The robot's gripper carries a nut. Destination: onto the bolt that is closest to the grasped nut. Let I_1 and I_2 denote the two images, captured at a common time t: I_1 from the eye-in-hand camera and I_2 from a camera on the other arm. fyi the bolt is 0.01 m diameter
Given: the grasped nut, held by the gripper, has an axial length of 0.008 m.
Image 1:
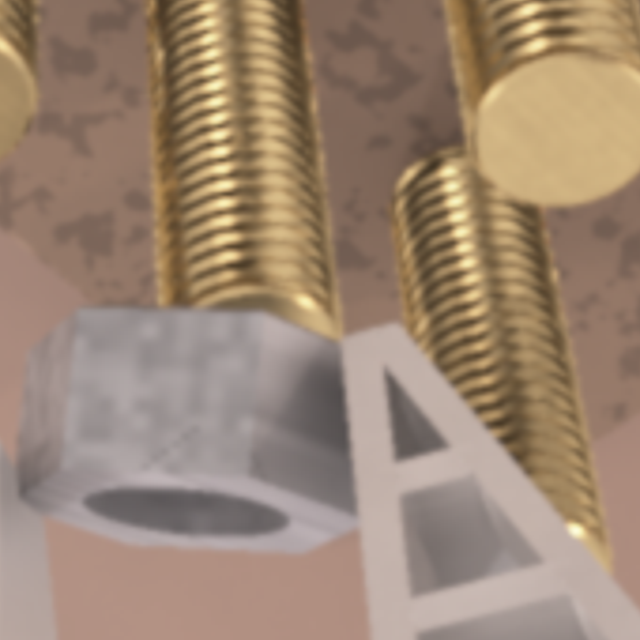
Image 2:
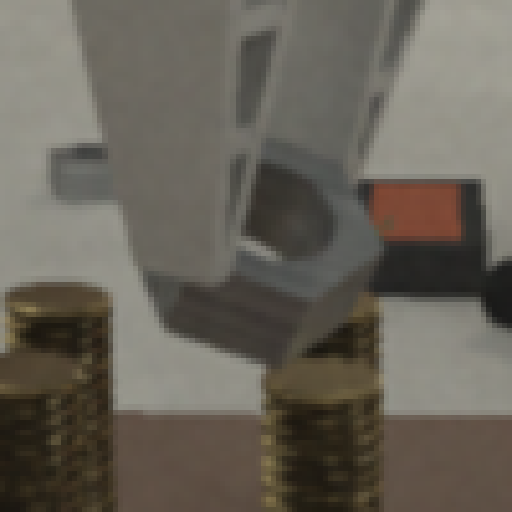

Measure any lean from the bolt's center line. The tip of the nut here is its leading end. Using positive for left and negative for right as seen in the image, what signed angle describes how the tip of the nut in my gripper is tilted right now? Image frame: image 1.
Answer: -9°
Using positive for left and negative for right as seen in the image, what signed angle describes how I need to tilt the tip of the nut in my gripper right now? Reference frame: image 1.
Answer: 9°
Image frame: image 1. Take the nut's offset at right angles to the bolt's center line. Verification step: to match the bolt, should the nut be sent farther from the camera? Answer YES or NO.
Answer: YES
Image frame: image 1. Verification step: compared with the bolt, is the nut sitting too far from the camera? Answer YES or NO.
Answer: NO
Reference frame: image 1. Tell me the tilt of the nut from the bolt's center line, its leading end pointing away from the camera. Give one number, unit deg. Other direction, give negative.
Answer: -34
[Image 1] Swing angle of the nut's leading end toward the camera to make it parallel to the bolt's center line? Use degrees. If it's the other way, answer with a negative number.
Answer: -34
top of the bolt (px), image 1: (252, 358)
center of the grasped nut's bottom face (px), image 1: (202, 351)
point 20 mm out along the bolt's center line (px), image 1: (273, 619)
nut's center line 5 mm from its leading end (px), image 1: (192, 445)
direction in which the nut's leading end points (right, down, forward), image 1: [0.12, -0.97, 0.22]
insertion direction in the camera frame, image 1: [0.04, -0.68, 0.74]
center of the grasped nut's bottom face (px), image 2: (237, 282)
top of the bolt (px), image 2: (322, 375)
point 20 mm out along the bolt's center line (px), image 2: (323, 126)
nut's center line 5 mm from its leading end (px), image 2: (256, 240)
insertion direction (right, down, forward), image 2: [-0.02, 1.00, 0.08]
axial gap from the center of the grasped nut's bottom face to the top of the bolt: 7 mm
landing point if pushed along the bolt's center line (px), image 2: (237, 366)
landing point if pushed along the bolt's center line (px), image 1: (196, 267)
